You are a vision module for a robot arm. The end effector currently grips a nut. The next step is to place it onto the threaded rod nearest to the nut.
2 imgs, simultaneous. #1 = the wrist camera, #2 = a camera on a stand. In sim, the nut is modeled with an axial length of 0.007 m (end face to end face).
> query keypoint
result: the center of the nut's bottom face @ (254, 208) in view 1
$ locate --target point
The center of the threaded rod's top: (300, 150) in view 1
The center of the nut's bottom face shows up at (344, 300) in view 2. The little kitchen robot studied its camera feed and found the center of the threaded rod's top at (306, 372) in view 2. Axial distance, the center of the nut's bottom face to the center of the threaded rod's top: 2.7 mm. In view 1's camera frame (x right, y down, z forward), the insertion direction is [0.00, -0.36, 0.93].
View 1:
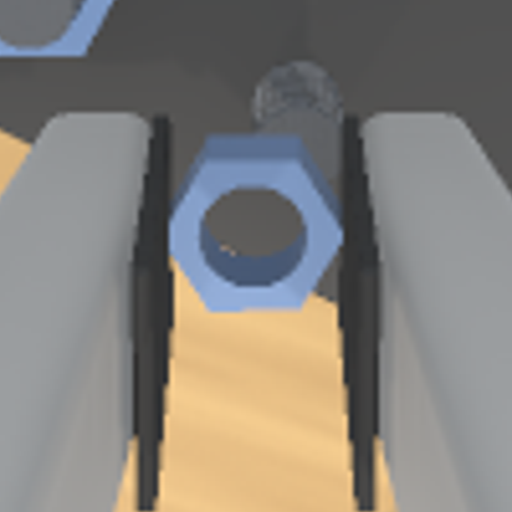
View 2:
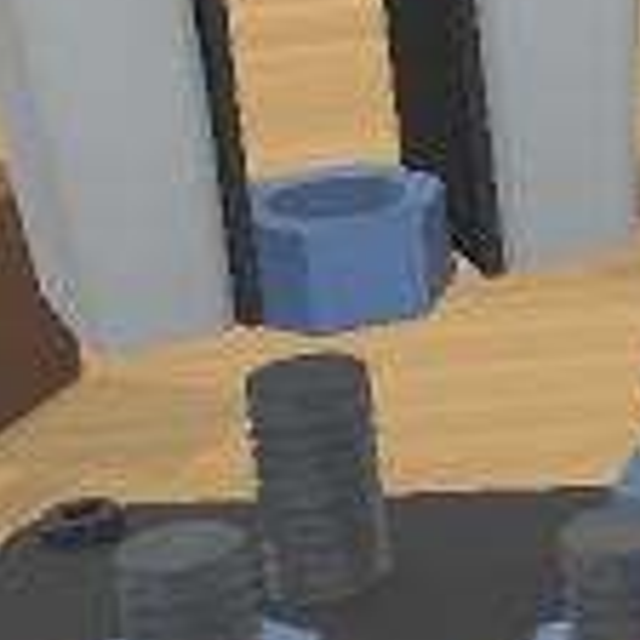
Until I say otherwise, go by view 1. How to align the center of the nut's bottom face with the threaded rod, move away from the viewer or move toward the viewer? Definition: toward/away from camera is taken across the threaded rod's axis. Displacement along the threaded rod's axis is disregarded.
Toward
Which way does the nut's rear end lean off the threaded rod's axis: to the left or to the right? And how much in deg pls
1° left
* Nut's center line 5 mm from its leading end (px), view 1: (253, 229)
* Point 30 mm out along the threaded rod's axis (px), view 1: (309, 284)
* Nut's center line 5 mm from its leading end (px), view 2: (337, 225)
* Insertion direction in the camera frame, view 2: [0.07, 0.98, 0.20]
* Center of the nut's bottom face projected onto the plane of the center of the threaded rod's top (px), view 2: (348, 341)
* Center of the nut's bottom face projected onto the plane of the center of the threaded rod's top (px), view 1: (254, 197)
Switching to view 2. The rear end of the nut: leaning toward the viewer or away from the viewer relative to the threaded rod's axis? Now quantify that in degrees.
0°
